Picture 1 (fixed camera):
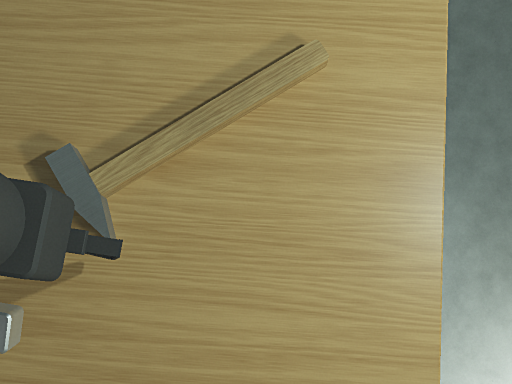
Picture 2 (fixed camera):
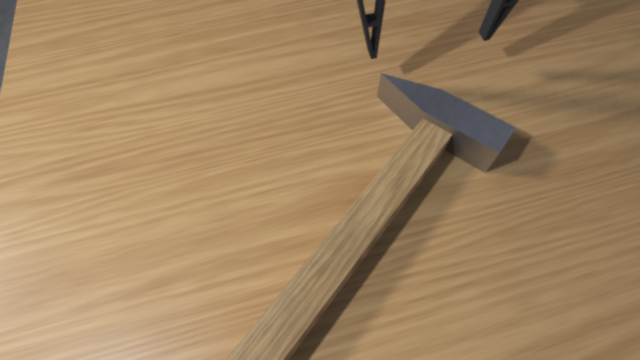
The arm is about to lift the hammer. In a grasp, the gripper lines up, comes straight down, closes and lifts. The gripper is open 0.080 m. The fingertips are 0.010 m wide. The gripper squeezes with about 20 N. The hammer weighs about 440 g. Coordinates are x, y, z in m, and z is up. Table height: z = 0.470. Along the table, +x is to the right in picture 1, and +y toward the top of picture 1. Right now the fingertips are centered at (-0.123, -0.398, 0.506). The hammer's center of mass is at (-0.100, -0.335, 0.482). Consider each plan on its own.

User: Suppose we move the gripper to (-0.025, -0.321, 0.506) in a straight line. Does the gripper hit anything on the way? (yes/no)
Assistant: no

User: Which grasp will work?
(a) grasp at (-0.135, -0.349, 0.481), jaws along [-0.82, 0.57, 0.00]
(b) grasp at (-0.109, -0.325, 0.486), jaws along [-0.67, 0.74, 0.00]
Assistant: (b)

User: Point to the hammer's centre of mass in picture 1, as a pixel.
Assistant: (101, 179)

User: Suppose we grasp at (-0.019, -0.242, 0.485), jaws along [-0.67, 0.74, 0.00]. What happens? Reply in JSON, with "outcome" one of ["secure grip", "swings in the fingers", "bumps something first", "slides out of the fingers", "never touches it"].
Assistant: {"outcome": "bumps something first"}

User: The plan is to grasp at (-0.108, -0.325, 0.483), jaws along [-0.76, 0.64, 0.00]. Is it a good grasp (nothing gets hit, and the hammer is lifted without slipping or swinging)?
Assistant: Yes.

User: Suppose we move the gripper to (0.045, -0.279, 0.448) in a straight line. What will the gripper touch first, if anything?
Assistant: The hammer

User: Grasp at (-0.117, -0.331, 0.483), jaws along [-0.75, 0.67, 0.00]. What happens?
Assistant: It's held firmly, and lifts cleanly.

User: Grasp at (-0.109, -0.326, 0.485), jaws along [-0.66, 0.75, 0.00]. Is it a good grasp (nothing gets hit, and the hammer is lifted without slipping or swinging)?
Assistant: Yes

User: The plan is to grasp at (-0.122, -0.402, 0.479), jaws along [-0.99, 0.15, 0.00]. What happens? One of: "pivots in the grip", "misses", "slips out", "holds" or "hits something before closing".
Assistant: misses

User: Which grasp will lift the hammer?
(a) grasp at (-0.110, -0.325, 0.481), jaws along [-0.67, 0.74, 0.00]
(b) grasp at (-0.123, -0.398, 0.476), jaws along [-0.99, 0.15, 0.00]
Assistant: (a)

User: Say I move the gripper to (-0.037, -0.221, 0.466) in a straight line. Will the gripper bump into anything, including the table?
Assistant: Yes.
